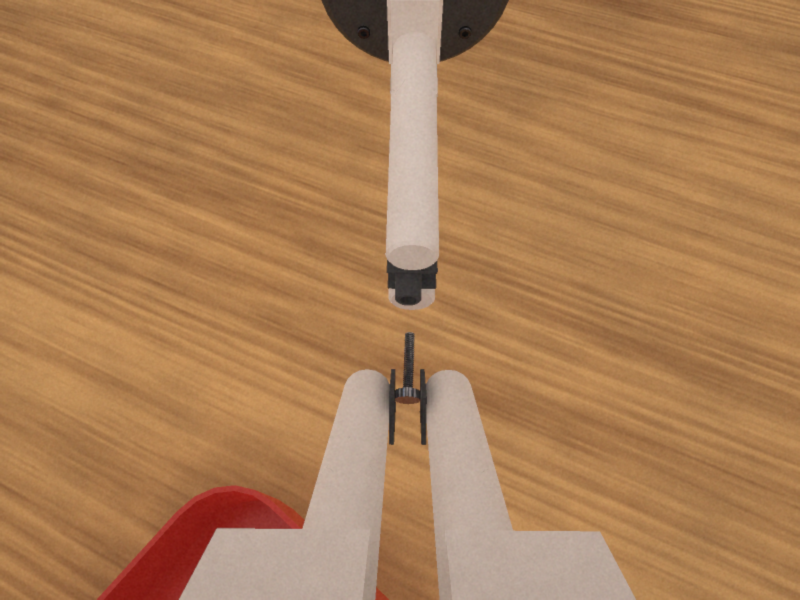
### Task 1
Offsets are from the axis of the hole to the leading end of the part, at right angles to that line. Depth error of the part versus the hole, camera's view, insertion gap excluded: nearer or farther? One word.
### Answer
farther
